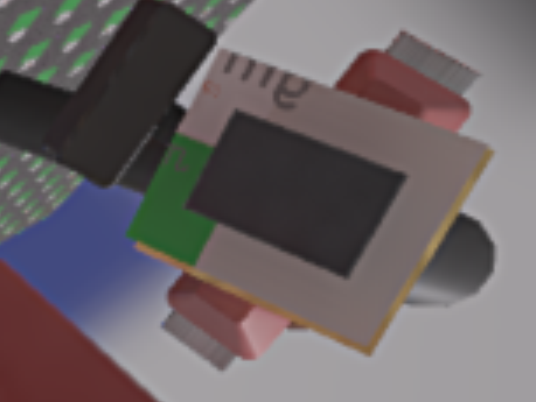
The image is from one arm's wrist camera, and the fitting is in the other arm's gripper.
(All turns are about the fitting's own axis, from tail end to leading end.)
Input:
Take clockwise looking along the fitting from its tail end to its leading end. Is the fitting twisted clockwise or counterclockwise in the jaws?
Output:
clockwise
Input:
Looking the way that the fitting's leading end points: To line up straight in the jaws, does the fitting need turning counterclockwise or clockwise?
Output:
counterclockwise
